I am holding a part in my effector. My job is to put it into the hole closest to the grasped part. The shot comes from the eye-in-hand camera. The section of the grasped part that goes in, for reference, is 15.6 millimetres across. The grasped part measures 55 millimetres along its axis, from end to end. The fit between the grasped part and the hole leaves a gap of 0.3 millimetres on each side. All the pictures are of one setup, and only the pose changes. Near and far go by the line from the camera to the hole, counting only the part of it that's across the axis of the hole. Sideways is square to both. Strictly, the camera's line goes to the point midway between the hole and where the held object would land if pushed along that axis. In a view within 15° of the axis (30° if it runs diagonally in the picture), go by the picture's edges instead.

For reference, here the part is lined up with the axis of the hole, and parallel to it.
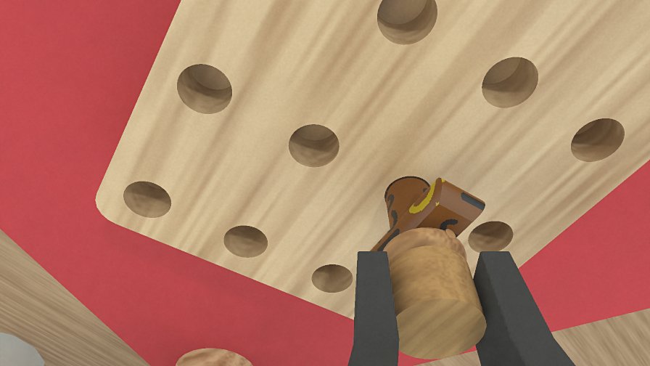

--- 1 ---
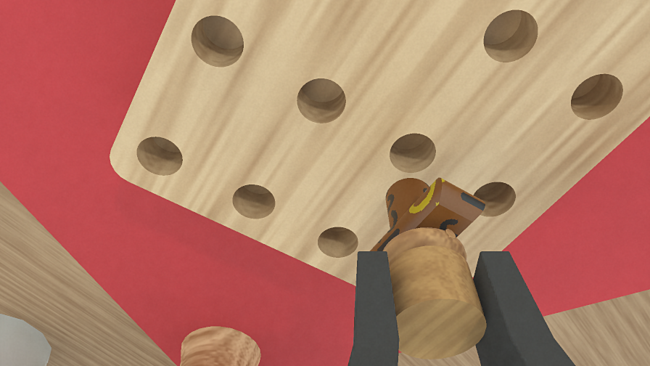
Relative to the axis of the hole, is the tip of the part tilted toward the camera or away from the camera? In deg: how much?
2° toward
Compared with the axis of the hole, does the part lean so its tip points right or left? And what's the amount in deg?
0°
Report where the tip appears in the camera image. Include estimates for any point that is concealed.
(408, 195)

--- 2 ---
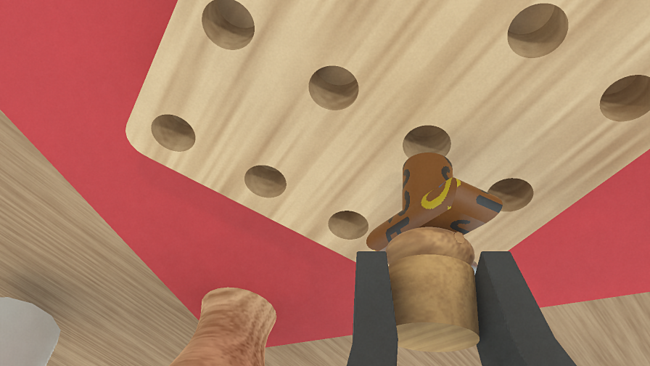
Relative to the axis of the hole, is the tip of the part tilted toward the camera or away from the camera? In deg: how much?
15° toward
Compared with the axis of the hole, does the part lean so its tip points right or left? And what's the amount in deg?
2° right
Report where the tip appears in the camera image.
(427, 166)

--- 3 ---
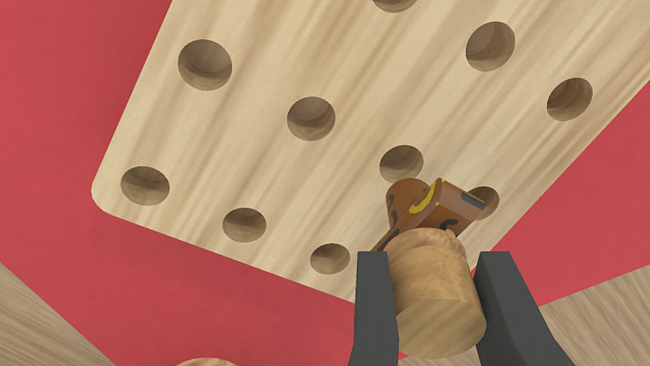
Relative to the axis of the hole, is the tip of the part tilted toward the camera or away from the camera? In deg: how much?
1° toward
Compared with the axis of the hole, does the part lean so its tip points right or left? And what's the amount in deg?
8° right
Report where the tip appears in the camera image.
(408, 195)

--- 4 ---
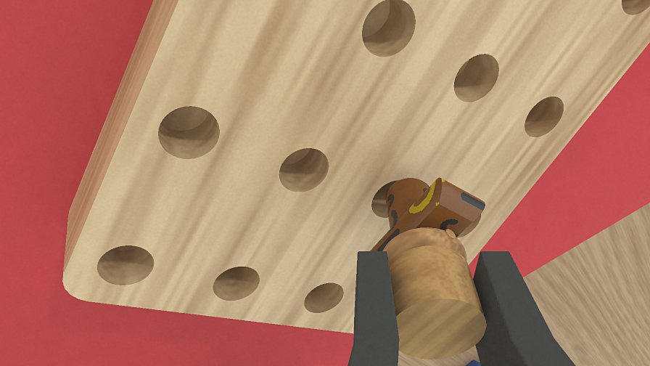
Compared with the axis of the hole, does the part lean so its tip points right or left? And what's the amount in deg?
17° right
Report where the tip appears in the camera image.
(408, 195)

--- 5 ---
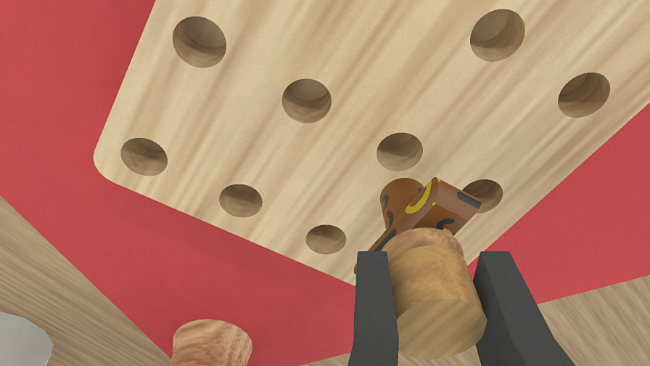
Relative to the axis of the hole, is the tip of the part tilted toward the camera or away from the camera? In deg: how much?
1° toward
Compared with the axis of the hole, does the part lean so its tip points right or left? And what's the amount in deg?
2° left
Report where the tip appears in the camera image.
(402, 195)

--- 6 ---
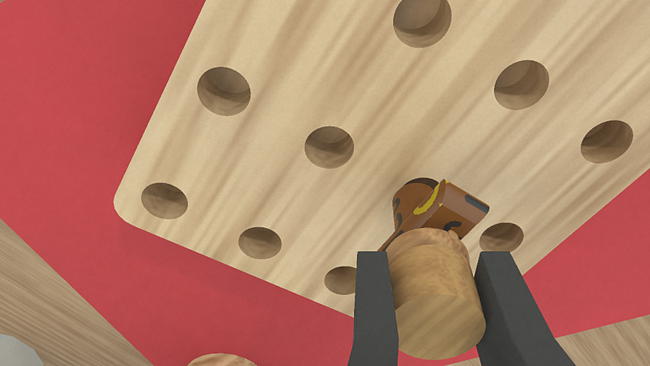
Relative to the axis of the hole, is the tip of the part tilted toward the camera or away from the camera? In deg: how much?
3° away
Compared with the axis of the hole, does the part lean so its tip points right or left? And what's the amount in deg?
2° right
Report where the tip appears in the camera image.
(415, 200)

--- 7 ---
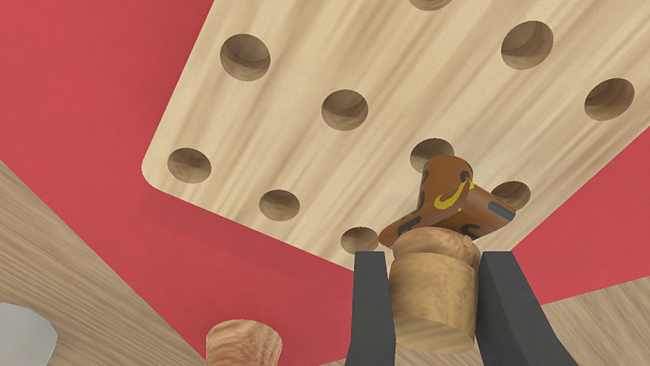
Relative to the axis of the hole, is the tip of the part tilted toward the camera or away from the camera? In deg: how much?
12° toward
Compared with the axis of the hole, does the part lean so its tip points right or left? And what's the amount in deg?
20° right
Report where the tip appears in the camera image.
(448, 169)
